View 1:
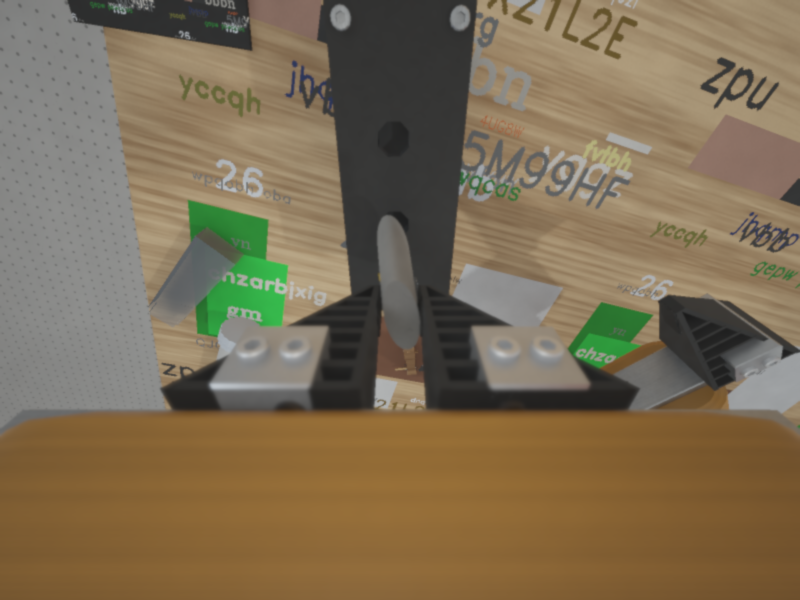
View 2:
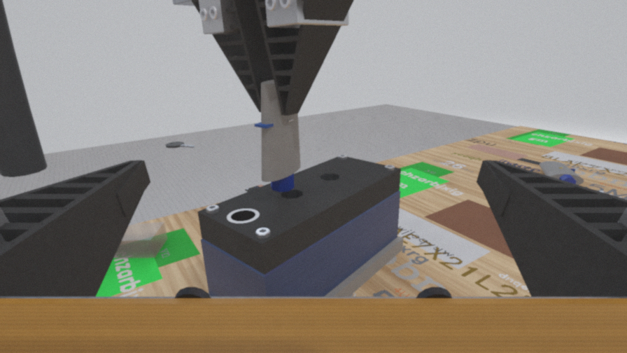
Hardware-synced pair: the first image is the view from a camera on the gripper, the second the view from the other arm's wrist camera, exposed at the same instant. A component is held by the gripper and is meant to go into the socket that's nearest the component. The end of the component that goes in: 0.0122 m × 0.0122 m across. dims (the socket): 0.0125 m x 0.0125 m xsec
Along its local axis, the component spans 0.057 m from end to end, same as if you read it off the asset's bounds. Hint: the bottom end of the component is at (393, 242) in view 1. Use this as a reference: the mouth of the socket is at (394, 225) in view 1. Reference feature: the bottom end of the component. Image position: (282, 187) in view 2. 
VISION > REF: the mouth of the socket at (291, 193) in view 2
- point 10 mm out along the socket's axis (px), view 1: (394, 233)
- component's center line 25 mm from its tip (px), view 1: (396, 268)
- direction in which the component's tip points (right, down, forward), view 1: [-0.06, -0.54, 0.84]
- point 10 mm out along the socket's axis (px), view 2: (291, 177)
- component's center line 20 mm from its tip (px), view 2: (281, 153)
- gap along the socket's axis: 5.8 mm
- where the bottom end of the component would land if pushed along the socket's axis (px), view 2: (283, 197)
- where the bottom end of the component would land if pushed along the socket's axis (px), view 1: (393, 238)
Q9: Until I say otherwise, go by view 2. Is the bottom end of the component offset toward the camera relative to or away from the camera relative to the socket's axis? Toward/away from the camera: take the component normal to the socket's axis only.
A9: toward
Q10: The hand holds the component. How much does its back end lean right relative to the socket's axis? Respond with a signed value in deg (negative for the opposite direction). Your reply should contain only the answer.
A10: +2
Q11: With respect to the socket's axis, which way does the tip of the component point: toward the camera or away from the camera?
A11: away
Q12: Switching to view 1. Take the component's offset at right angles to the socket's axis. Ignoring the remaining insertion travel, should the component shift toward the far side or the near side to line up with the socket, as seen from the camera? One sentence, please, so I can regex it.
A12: It should shift toward the near side.
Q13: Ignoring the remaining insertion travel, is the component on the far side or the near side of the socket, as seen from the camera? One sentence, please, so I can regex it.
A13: It is on the far side.
